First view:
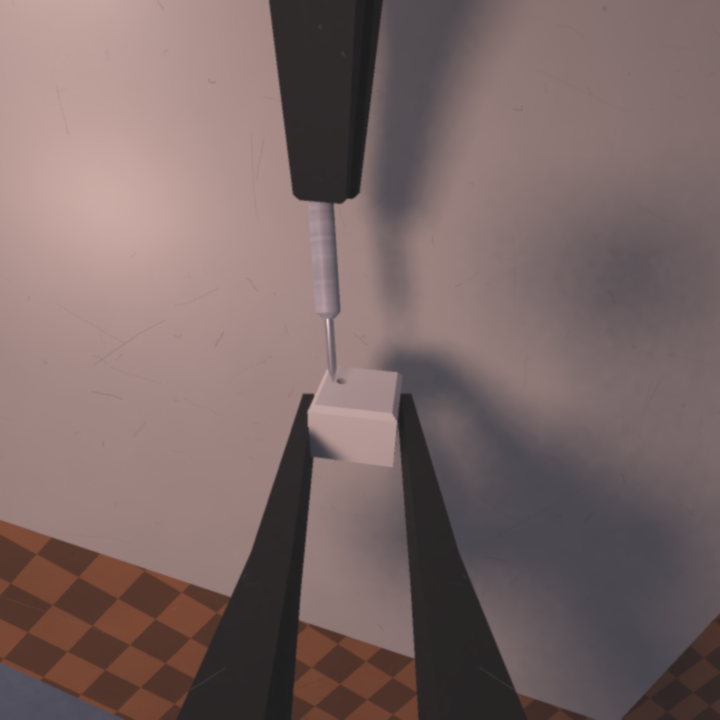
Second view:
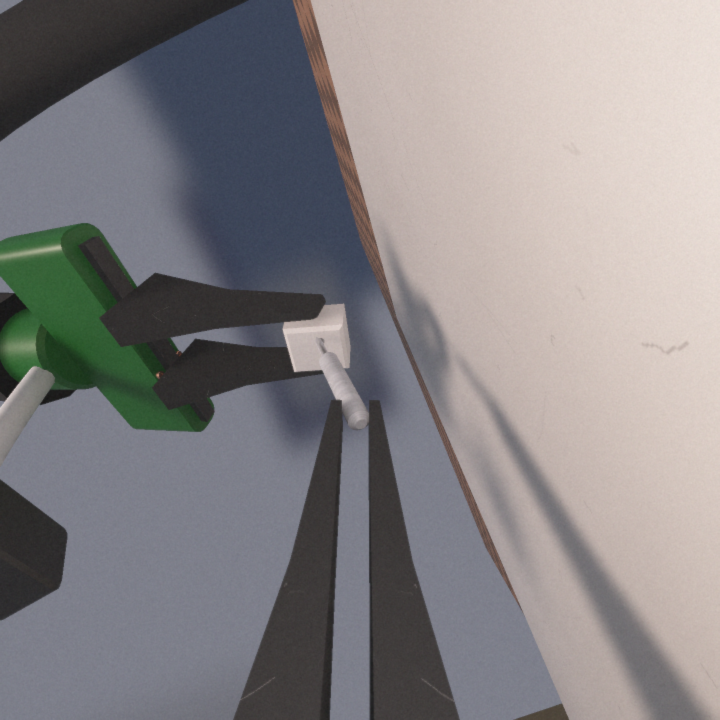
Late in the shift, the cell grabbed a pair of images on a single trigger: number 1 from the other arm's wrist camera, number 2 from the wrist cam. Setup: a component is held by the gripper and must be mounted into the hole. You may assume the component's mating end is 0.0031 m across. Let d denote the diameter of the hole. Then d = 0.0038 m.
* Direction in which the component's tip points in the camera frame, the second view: [-0.32, -0.48, 0.82]
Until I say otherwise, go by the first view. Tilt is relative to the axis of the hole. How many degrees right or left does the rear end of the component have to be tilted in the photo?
4° right.
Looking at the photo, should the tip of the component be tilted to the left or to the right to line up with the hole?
To the left.
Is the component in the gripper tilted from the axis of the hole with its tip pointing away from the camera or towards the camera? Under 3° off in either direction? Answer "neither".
Towards
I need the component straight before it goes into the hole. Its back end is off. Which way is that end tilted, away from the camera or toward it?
Away from the camera.
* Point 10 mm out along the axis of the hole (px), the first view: [342, 354]
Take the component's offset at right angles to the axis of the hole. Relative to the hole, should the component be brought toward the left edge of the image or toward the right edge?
It should be brought toward the right edge.
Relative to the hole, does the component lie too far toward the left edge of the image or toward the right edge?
It lies too far toward the left edge.
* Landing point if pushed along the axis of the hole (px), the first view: [333, 382]
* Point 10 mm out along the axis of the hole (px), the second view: [318, 354]
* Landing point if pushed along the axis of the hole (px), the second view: [316, 336]
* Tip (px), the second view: [316, 337]
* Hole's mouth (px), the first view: [342, 381]
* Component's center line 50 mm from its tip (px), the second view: [347, 396]
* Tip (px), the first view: [333, 381]
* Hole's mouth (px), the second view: [320, 341]
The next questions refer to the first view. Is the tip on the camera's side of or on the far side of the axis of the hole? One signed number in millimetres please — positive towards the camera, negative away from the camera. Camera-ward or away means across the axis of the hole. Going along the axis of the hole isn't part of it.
1.0
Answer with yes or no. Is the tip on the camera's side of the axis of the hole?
Yes
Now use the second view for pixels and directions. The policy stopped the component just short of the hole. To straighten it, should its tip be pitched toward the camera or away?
Its tip should be pitched toward the camera.
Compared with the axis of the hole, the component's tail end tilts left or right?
Right
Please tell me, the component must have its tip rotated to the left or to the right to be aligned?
To the right.
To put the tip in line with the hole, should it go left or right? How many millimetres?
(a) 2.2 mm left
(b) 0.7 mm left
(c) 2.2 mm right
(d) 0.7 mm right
c
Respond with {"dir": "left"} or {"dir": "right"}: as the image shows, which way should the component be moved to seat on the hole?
{"dir": "right"}
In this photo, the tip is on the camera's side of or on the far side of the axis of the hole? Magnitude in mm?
Camera's side, 2.2 mm
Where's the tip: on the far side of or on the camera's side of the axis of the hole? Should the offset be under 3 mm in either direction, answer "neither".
neither
